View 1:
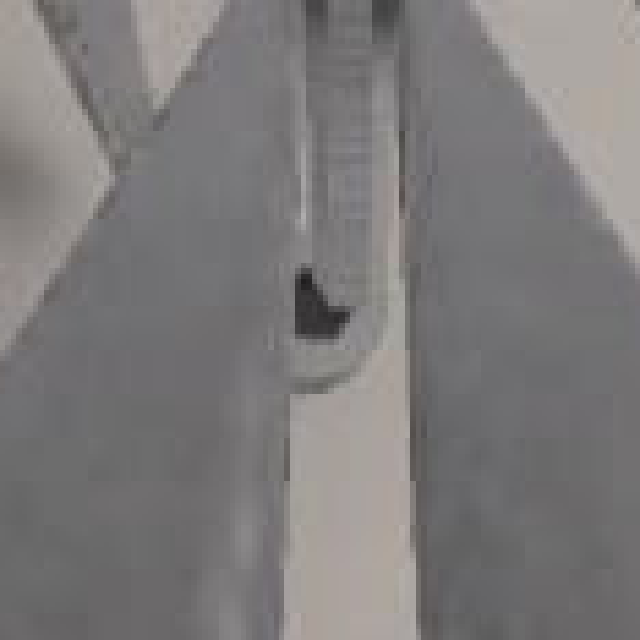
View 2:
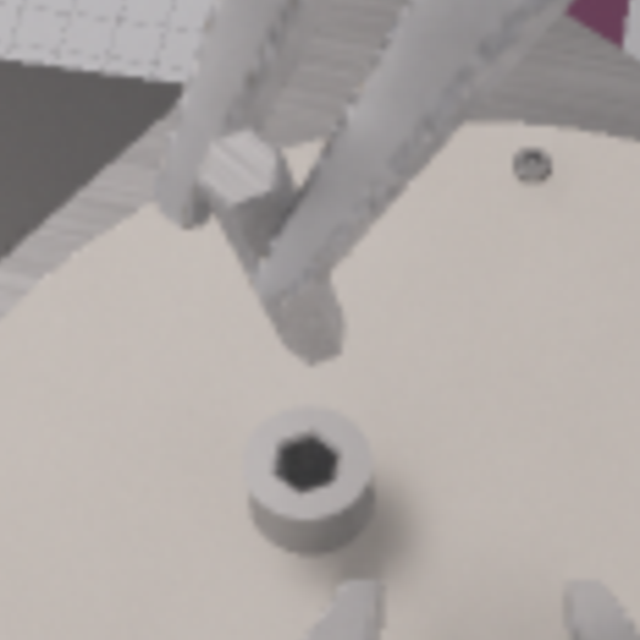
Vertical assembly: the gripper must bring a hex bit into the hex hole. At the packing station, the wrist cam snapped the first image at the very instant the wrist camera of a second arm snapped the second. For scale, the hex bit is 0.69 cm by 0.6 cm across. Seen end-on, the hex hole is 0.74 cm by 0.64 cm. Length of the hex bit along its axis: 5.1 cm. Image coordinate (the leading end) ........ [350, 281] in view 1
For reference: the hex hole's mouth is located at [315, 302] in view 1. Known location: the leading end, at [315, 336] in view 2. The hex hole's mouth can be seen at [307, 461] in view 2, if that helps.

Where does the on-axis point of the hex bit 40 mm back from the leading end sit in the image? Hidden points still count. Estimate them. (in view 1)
[350, 27]
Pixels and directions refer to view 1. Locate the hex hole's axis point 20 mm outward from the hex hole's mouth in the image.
[346, 254]
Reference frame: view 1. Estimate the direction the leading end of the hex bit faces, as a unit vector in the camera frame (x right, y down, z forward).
[0.00, 0.61, 0.80]
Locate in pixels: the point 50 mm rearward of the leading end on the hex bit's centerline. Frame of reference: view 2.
[242, 172]
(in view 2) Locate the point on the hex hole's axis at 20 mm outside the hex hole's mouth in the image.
[296, 369]
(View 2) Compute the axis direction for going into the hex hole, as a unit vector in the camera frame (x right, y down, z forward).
[-0.02, 0.44, 0.90]
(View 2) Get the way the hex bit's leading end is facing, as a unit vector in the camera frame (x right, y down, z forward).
[0.03, 0.14, 0.99]
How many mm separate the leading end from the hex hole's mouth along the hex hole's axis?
22.8 mm
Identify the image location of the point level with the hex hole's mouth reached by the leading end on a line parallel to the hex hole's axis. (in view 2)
[325, 443]
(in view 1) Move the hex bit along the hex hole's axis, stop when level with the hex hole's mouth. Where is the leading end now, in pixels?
[313, 334]
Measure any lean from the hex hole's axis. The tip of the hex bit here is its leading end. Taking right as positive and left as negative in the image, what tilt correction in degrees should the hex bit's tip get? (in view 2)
-5°
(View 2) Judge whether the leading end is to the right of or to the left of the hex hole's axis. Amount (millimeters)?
Right, 2.3 mm
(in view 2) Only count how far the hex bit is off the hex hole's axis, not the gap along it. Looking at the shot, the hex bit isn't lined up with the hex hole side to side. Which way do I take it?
Left
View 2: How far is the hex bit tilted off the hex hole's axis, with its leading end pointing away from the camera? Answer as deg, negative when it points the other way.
+18
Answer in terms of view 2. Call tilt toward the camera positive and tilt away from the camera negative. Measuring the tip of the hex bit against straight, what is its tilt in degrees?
-18°
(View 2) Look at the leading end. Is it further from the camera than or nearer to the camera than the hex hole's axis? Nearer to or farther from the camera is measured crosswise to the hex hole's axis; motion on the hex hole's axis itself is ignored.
Further
